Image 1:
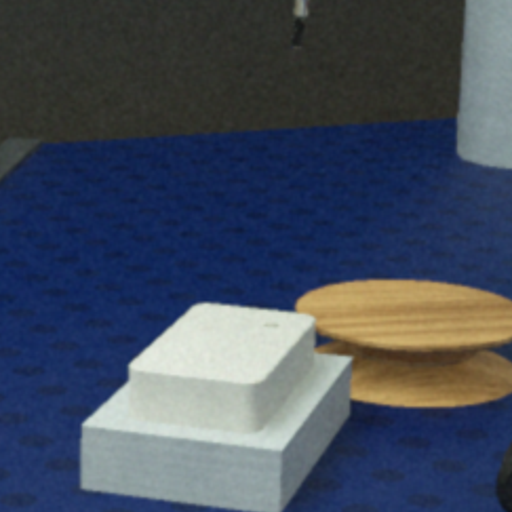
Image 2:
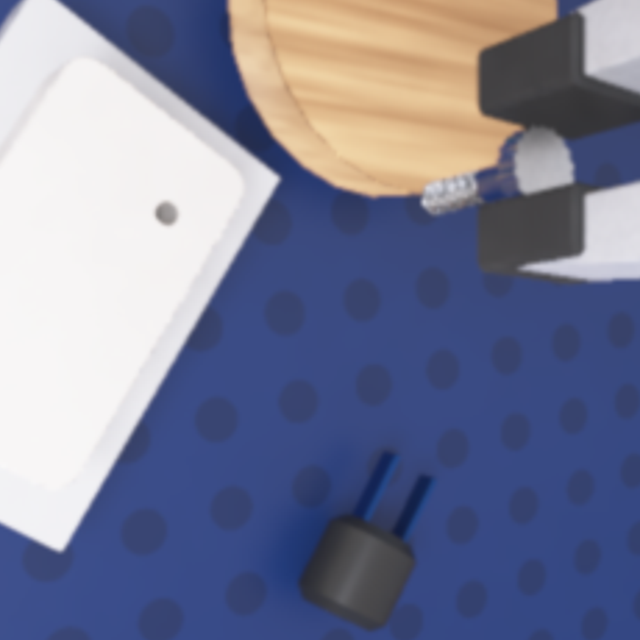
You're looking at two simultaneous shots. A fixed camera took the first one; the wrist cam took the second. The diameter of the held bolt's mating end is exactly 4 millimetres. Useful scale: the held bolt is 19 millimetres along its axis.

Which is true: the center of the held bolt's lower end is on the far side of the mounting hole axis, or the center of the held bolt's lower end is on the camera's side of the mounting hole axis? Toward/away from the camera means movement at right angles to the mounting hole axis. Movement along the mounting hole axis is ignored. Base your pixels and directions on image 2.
far side

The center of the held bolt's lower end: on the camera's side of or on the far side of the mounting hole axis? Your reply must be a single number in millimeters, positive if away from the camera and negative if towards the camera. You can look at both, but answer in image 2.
1.7

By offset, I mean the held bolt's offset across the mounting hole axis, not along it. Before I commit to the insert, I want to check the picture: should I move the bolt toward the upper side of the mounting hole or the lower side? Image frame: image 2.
Move it toward the upper side in the picture.

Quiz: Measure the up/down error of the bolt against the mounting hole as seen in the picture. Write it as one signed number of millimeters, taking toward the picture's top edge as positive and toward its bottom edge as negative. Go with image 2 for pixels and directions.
-4.7 mm

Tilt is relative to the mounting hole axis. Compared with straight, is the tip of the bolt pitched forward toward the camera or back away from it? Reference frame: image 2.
The tip is pitched forward toward the camera.
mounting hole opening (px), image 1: [271, 325]
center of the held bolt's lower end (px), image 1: [296, 47]
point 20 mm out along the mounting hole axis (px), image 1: [274, 262]
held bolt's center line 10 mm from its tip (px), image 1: [300, 13]
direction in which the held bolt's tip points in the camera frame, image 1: [-0.13, 0.98, 0.13]
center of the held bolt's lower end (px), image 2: [433, 198]
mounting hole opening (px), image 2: [166, 213]
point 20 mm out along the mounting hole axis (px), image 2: [207, 204]
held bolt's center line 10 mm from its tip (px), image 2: [490, 183]
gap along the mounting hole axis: 86.0 mm
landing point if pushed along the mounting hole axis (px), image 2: [181, 237]
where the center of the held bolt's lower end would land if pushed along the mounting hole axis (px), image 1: [284, 328]
